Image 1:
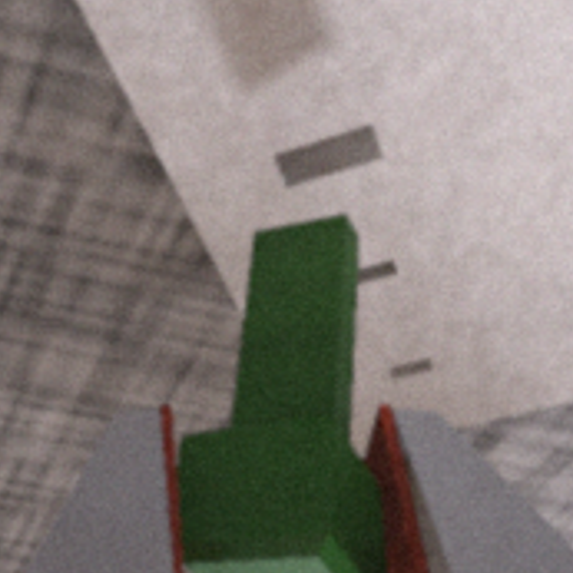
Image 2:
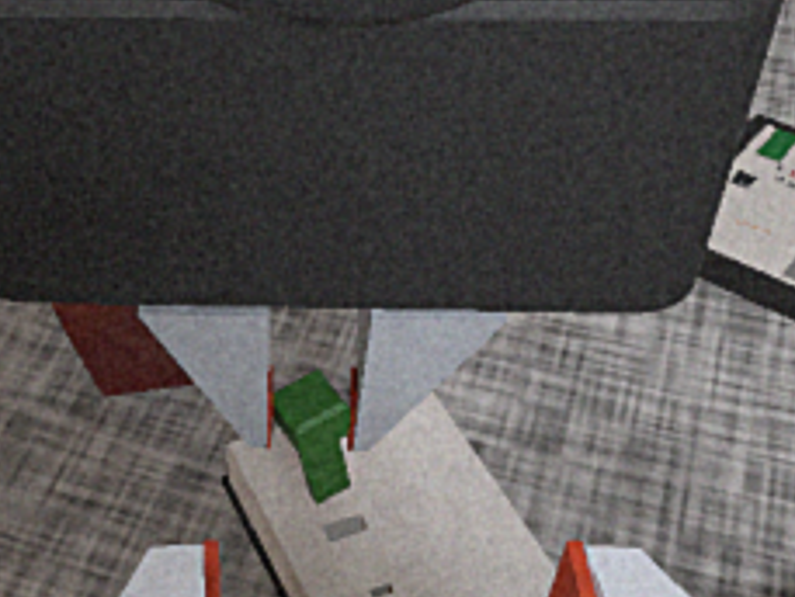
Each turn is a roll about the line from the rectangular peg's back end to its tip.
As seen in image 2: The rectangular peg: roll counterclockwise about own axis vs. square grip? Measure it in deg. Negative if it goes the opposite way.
29
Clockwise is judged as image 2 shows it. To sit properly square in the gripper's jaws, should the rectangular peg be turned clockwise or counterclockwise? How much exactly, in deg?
clockwise, 29°
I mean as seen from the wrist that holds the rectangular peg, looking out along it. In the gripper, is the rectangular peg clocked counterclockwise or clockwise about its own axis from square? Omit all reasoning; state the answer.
counterclockwise
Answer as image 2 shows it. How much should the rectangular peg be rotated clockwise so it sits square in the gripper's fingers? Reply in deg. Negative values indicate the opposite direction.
29
